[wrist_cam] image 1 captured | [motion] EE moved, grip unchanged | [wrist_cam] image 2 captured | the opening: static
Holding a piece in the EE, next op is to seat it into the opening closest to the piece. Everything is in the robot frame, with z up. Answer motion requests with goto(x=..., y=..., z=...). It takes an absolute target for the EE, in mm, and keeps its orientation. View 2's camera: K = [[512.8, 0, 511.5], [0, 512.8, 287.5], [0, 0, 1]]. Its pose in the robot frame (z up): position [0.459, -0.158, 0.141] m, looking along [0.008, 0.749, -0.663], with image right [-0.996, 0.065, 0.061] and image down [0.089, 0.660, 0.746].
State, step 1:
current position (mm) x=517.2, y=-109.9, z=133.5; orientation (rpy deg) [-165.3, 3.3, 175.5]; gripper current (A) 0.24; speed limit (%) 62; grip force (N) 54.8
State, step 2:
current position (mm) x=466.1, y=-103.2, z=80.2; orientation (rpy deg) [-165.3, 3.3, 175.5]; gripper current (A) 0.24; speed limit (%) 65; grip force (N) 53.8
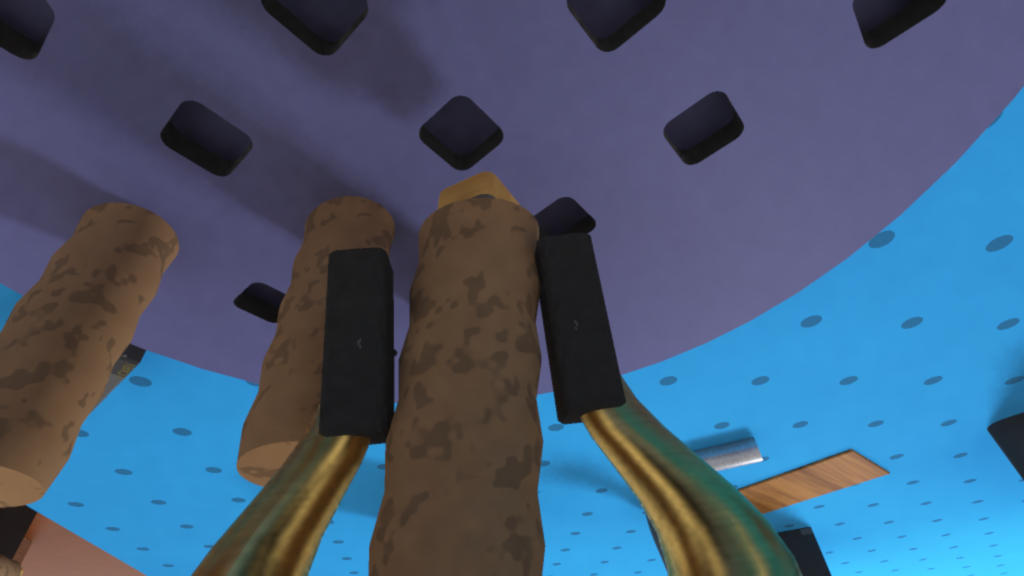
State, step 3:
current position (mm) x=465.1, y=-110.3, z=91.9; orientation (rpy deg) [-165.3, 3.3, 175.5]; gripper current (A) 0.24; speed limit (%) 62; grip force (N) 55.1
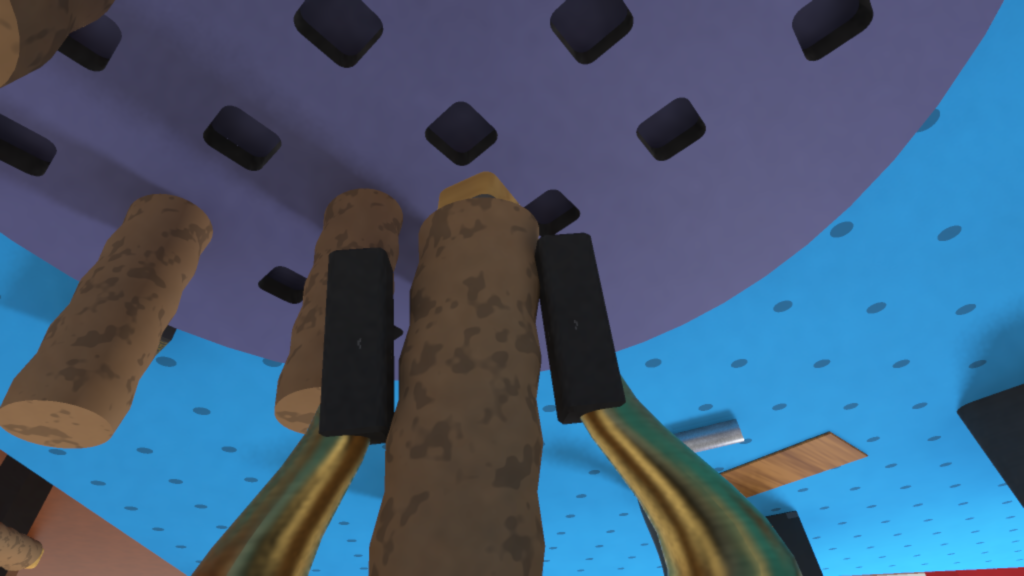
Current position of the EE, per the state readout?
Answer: x=465.1, y=-110.3, z=91.9

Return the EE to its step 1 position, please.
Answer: goto(x=517.2, y=-109.9, z=133.5)

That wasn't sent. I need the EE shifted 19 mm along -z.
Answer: goto(x=465.1, y=-110.3, z=72.9)

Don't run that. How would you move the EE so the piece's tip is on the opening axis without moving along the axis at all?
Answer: goto(x=468.6, y=-107.4, z=91.9)
